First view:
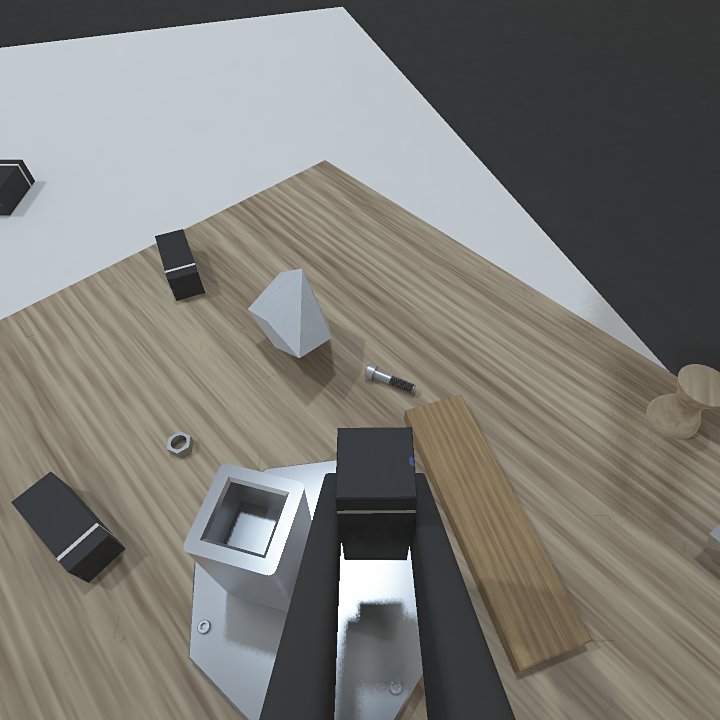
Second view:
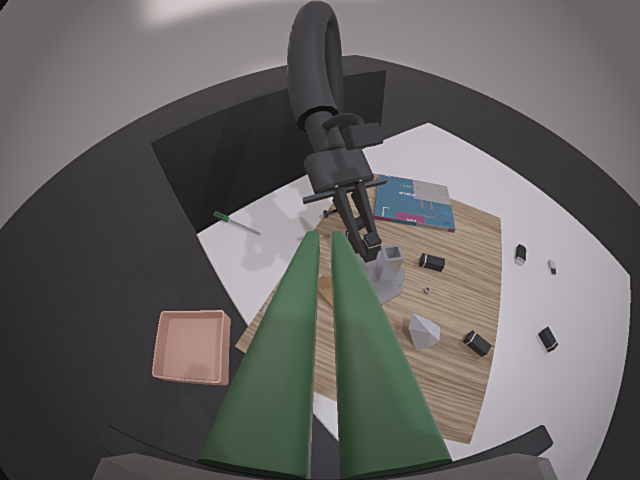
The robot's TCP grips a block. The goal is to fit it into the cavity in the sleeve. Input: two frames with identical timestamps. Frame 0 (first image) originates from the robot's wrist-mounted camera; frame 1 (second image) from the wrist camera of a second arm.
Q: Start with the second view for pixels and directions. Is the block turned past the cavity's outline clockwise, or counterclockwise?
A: counterclockwise
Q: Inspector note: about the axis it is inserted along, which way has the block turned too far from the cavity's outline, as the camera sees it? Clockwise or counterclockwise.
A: counterclockwise
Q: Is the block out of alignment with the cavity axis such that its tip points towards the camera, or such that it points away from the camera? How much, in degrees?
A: 1° away
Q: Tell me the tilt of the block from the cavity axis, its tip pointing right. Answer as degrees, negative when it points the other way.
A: -2
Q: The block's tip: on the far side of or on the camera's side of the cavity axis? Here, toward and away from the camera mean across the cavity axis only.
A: camera's side
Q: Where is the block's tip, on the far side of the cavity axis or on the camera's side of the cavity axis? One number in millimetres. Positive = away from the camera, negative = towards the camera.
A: -20.1
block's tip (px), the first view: [375, 529]
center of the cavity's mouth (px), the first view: [245, 515]
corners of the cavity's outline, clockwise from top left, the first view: [230, 480], [284, 494], [263, 553], [204, 537]
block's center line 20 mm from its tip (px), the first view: [375, 500]
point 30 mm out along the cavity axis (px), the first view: [222, 471]
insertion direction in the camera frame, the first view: [0.00, 0.60, 0.80]
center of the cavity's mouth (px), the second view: [392, 252]
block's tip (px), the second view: [367, 256]
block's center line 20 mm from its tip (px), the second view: [370, 247]
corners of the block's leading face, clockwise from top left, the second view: [359, 253], [370, 249], [376, 259], [365, 263]
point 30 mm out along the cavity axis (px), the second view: [397, 238]
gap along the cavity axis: 2.5 mm
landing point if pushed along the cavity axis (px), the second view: [367, 257]
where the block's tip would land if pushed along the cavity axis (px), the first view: [374, 532]
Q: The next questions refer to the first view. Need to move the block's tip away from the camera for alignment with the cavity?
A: yes
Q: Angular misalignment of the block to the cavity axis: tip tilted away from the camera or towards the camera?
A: towards
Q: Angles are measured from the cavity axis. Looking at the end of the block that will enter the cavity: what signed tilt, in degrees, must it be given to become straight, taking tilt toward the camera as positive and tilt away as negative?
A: -2°
